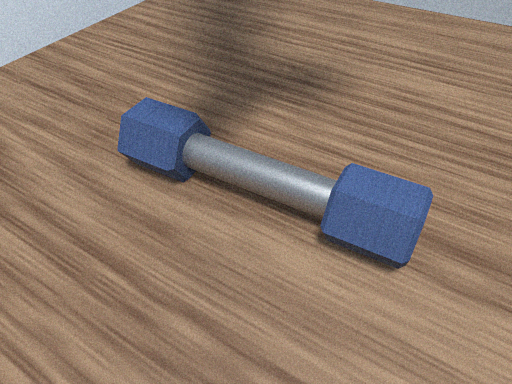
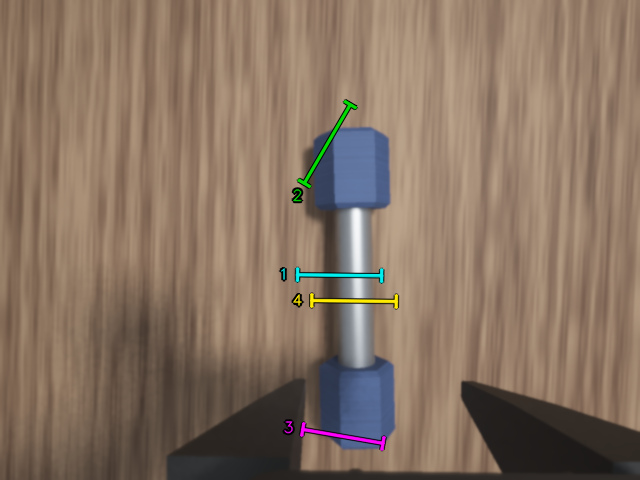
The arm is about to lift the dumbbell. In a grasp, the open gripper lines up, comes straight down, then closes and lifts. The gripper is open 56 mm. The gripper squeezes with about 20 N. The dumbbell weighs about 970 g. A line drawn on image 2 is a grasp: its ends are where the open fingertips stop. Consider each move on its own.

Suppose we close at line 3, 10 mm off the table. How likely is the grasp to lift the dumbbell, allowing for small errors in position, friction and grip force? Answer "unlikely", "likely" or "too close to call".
unlikely

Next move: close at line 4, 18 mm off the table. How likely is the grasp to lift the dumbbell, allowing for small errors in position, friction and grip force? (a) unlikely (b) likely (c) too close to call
b

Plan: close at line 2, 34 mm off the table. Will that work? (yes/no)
no
